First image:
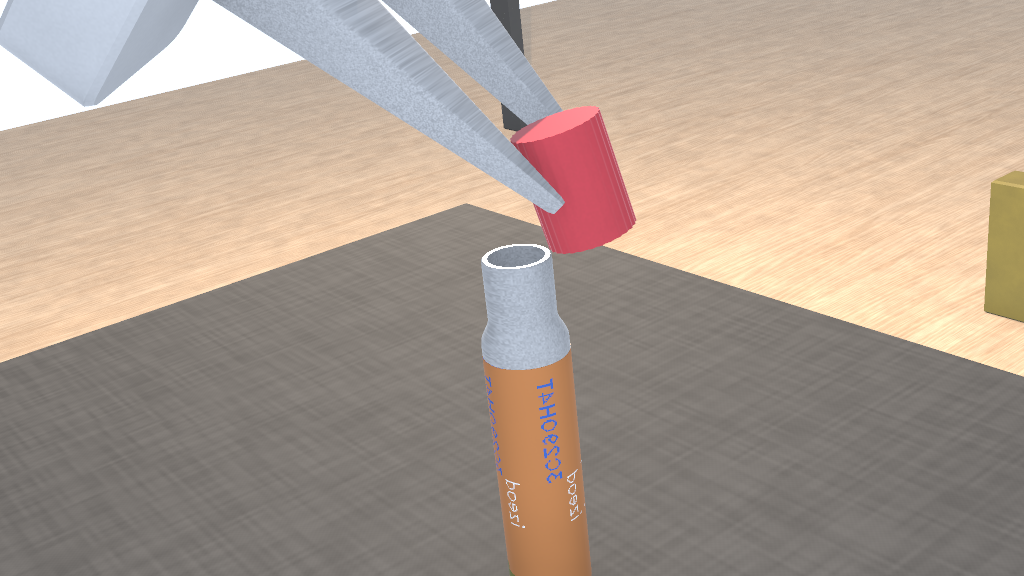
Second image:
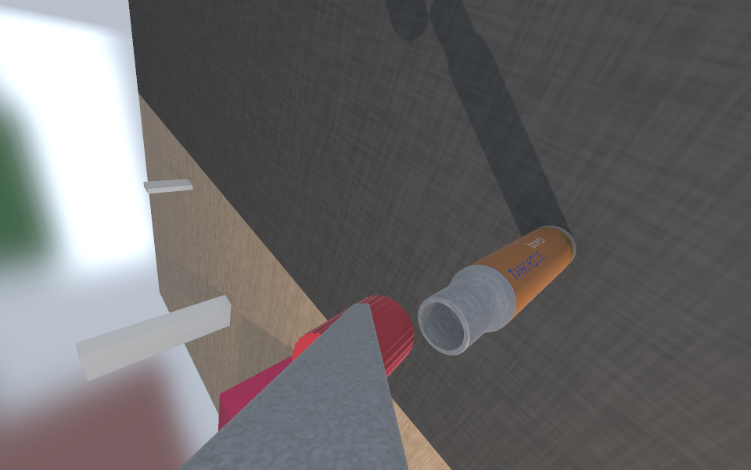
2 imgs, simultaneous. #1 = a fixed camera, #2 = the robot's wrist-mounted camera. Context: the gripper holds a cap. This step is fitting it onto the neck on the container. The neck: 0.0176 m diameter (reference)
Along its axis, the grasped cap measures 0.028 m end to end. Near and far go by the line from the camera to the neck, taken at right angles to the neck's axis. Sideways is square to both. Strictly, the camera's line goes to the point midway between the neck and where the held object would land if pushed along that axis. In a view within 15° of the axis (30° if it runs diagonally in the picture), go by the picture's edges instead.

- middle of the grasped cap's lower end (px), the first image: x=592, y=233
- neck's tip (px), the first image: x=516, y=256
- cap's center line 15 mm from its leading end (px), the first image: x=572, y=176
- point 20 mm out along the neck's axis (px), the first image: x=507, y=178
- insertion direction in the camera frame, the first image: [0.10, 0.92, 0.38]
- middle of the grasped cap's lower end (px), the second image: x=383, y=328
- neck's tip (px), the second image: x=441, y=326
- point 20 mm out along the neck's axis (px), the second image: x=395, y=359
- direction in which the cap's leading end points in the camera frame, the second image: [0.51, -0.16, 0.85]
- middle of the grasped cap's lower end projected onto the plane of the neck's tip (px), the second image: x=393, y=321
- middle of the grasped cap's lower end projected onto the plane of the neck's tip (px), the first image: x=594, y=252
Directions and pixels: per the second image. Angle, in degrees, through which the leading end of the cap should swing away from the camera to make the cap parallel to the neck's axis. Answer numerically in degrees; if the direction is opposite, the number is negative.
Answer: -13
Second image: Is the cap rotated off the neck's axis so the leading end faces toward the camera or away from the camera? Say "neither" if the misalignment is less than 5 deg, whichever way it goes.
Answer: away
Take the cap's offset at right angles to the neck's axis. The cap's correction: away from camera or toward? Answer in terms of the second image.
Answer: Toward the camera.
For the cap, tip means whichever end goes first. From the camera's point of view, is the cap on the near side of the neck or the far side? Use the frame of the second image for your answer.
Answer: The far side.
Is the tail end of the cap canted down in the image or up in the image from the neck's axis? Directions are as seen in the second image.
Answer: down
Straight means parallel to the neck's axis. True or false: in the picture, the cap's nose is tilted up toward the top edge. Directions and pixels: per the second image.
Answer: True
